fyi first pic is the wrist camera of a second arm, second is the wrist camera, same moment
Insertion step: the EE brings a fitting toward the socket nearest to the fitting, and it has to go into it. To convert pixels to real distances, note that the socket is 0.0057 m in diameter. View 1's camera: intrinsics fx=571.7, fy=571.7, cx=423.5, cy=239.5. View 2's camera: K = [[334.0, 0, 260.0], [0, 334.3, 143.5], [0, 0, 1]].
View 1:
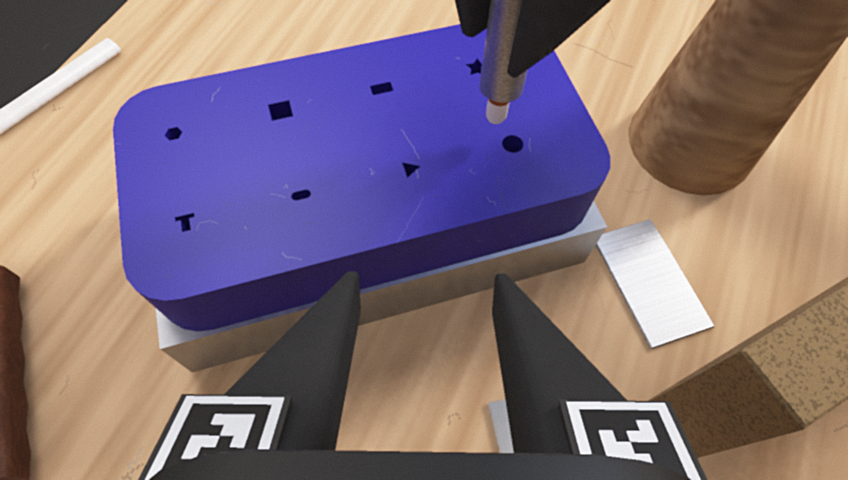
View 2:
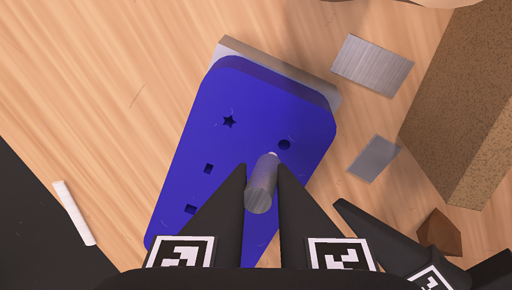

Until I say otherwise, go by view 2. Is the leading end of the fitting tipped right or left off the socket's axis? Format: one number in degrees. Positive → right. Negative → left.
+6

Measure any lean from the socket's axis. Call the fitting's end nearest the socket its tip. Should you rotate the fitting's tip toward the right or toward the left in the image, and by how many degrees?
Toward the left, 6°

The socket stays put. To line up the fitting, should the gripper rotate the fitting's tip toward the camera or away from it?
Rotate the tip 7° toward the camera.

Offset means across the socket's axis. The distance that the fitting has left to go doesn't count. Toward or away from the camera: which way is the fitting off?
Away from the camera

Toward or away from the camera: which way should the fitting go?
Toward the camera

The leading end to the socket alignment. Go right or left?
Right

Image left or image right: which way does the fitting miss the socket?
Image left

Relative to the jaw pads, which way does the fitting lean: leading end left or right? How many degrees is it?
9° right
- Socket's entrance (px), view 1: [512, 143]
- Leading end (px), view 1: [495, 118]
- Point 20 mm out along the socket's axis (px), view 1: [526, 91]
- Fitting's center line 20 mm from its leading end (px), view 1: [507, 51]
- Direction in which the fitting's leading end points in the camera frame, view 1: [-0.04, 0.60, 0.80]
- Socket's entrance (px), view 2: [284, 144]
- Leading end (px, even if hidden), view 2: [272, 156]
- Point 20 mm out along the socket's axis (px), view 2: [284, 167]
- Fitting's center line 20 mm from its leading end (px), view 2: [265, 175]
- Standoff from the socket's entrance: 0.0069 m
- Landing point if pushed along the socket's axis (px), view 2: [272, 148]
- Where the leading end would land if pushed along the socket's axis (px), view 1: [492, 135]
